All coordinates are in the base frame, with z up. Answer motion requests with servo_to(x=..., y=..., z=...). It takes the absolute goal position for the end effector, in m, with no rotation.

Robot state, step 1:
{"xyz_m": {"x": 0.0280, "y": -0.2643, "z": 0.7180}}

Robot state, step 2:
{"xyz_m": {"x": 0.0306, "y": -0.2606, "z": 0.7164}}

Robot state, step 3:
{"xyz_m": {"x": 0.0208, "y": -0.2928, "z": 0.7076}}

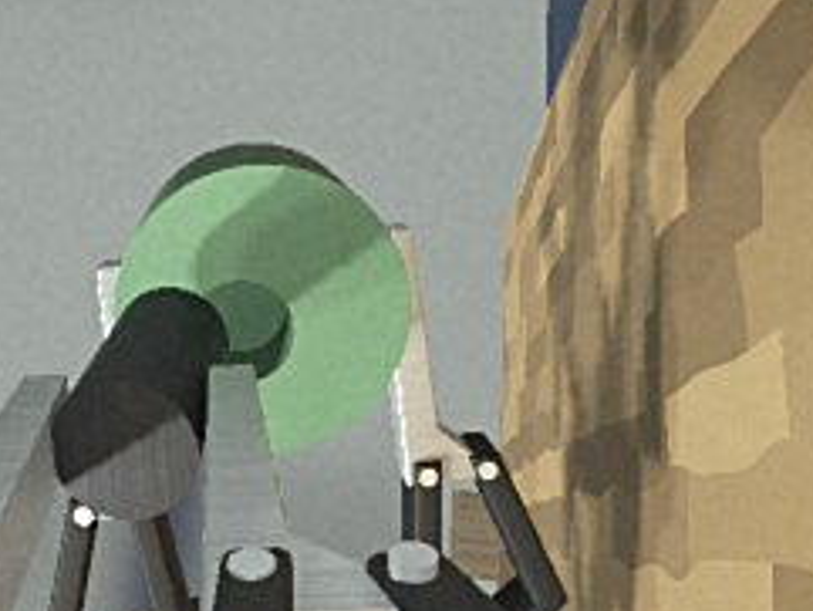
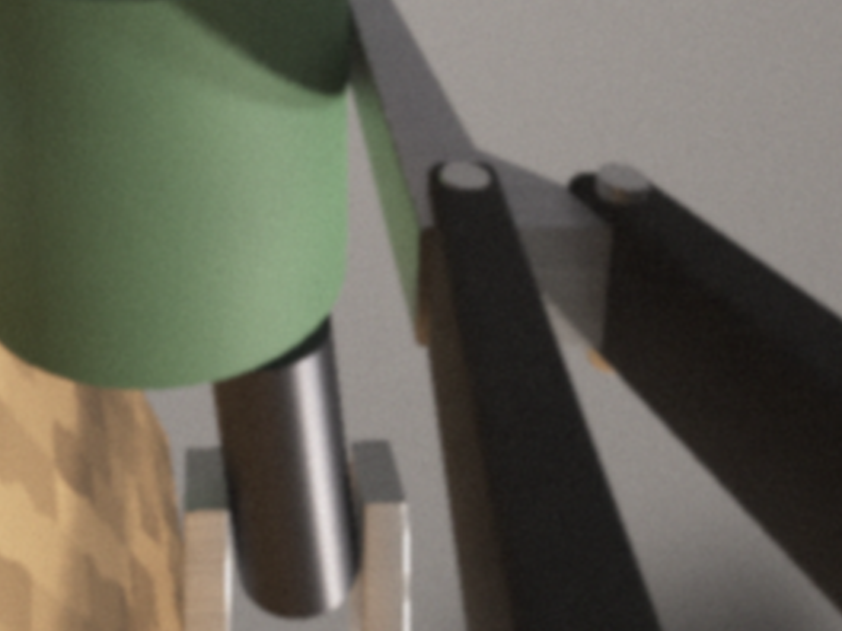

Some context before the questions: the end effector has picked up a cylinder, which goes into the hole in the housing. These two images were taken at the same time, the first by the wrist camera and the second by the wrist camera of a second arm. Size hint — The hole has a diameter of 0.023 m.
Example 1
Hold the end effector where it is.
servo_to(x=0.0208, y=-0.2928, z=0.7076)
